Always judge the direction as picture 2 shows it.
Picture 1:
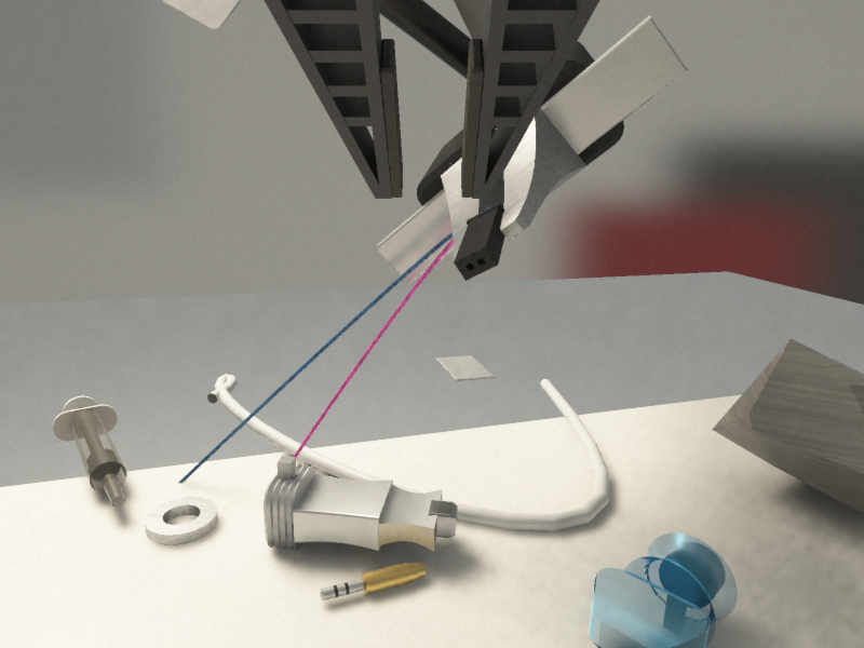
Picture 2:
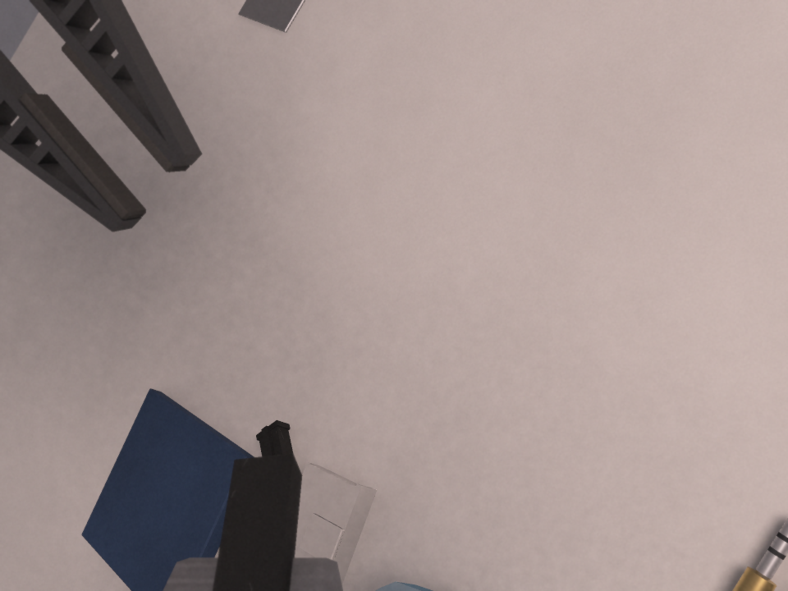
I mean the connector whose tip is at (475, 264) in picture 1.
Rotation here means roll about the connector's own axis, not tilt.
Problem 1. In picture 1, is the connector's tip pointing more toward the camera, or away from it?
Toward

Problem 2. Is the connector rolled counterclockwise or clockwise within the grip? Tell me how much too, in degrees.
10° counterclockwise
